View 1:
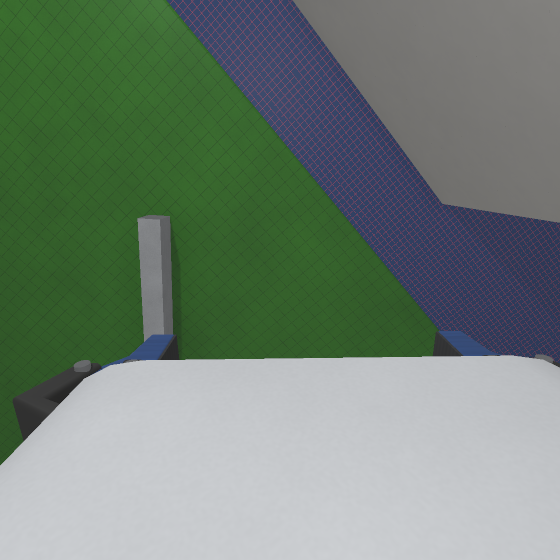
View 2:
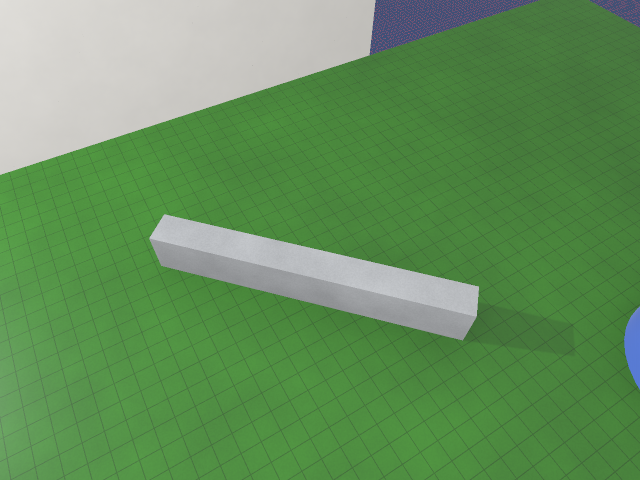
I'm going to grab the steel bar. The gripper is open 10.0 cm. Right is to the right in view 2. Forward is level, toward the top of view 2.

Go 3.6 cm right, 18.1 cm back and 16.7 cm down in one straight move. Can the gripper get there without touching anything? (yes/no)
no
